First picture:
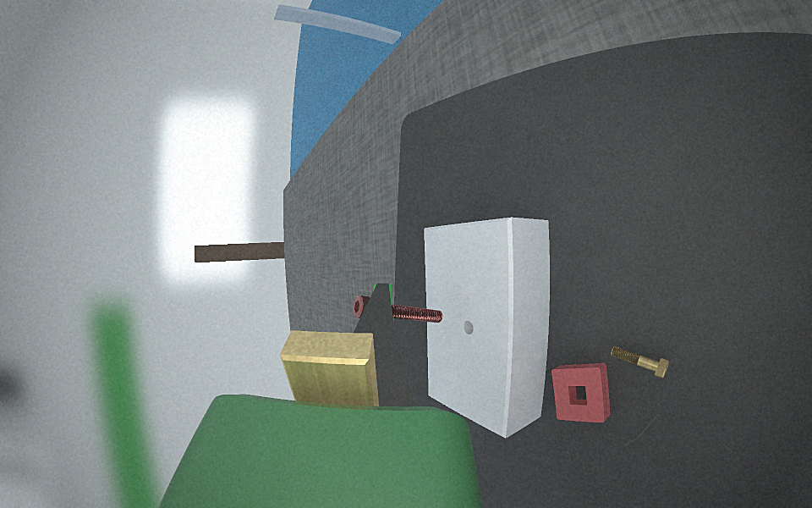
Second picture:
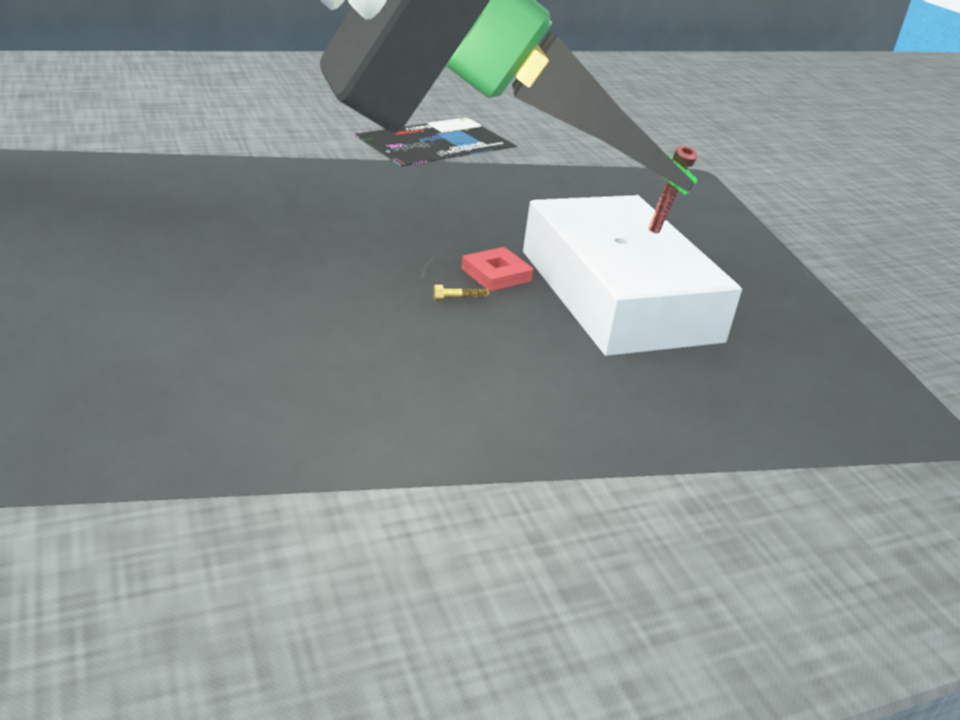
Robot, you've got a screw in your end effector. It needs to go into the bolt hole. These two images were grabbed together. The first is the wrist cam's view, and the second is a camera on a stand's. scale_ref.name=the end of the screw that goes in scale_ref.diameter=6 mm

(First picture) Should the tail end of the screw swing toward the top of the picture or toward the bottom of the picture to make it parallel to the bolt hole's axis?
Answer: down
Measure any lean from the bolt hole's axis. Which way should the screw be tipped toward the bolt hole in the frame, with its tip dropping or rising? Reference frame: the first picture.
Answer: rising
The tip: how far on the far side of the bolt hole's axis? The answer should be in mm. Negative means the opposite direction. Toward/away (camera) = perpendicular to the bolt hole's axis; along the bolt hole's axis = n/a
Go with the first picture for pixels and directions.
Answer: 11.1
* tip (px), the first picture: (439, 316)
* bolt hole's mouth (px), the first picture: (468, 327)
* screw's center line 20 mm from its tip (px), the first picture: (402, 312)
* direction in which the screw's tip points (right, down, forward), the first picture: [0.85, 0.19, 0.50]
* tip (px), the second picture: (654, 230)
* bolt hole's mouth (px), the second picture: (621, 241)
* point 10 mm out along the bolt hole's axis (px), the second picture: (625, 220)
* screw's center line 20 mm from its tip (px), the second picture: (669, 193)
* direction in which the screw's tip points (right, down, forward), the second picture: [-0.20, 0.67, 0.71]
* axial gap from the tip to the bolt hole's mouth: 6.6 mm
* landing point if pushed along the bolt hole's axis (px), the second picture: (651, 243)
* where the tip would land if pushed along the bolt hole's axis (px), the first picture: (450, 314)
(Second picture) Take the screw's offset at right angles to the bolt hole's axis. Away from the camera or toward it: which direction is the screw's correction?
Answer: Toward the camera.
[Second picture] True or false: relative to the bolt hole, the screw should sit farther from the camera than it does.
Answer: False
